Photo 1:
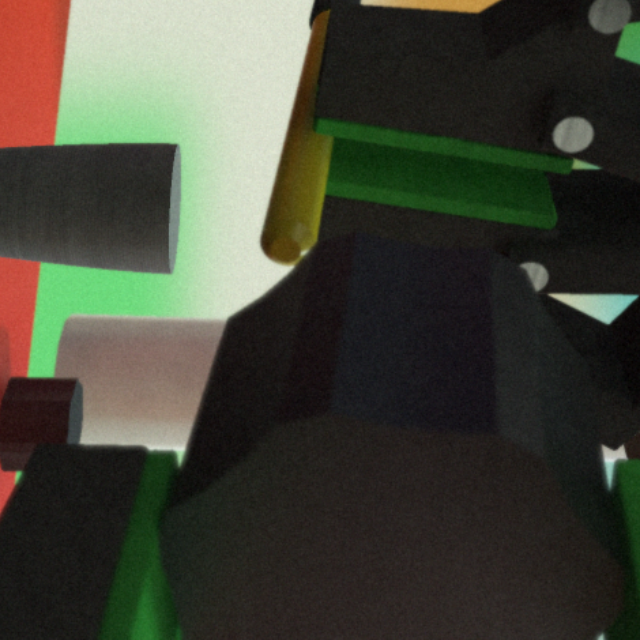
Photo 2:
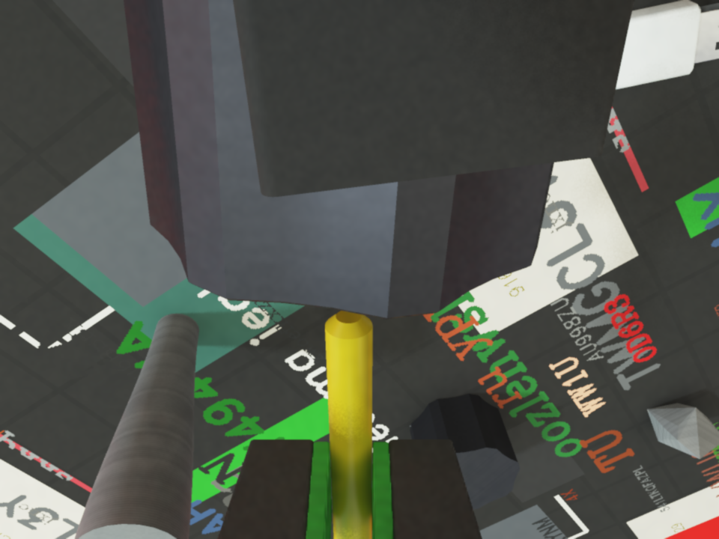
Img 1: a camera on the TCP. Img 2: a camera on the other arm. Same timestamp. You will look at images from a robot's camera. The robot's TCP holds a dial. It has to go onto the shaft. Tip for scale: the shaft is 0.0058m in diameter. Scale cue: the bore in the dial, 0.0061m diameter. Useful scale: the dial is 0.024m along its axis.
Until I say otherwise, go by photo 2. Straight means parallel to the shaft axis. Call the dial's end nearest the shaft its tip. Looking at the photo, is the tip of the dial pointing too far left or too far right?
It's pointing too far left.

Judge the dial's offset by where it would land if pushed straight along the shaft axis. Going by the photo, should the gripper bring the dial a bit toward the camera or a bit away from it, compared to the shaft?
A bit away from the camera, 12 mm.

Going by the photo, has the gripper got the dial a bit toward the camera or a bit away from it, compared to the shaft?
A bit toward the camera, 12 mm.

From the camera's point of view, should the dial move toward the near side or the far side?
Toward the far side.
